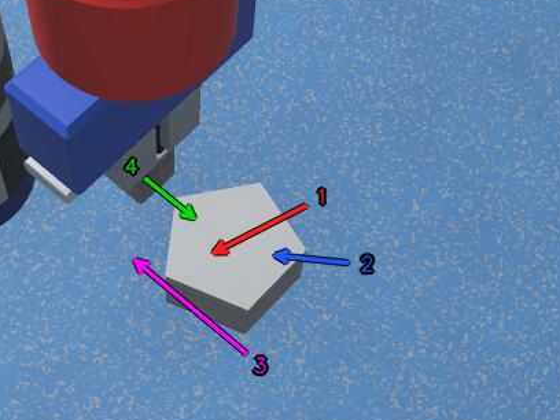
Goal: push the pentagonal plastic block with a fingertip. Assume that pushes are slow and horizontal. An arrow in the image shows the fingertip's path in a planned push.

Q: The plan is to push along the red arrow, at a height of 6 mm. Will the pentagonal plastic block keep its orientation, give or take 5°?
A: No.
